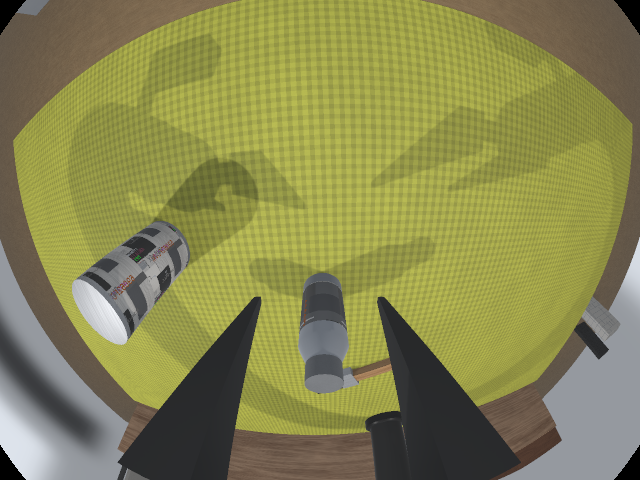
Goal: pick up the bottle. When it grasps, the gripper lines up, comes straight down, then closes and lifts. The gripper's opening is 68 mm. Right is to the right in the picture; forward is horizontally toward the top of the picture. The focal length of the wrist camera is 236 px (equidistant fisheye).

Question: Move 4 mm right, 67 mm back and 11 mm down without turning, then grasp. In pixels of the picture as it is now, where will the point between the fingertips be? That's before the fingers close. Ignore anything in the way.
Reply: (324, 356)

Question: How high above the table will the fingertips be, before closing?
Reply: 91 mm

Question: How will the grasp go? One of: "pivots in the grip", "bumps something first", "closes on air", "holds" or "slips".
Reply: holds

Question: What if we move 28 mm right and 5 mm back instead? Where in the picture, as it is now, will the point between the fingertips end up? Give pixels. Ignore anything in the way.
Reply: (366, 306)

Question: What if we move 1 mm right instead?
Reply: (321, 300)

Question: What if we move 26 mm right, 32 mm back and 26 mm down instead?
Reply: (353, 311)

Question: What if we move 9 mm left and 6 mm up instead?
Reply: (303, 306)

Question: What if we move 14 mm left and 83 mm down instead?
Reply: (303, 240)

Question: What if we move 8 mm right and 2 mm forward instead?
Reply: (333, 297)

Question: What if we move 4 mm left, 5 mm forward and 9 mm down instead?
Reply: (312, 284)

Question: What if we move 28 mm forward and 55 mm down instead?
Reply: (319, 221)
